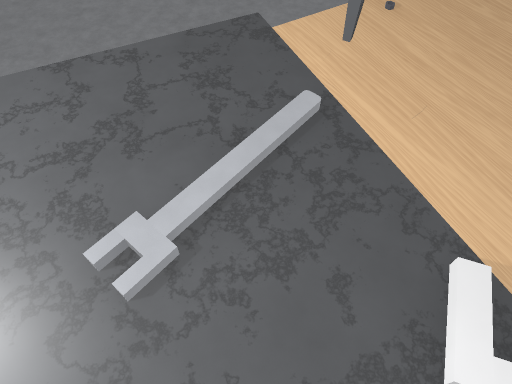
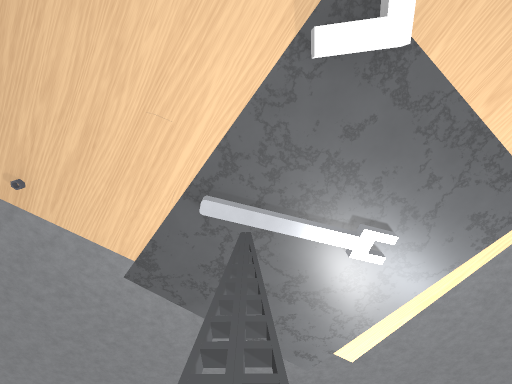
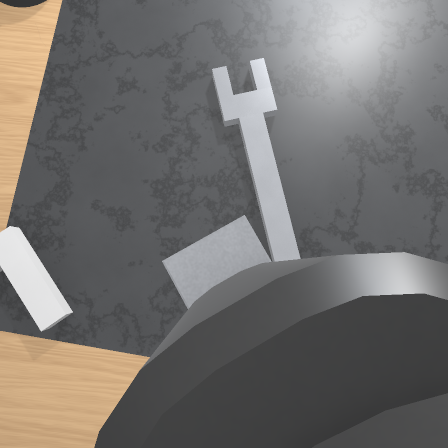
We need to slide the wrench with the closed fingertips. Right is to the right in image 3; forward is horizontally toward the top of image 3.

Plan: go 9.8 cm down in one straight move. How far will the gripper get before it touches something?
All the way
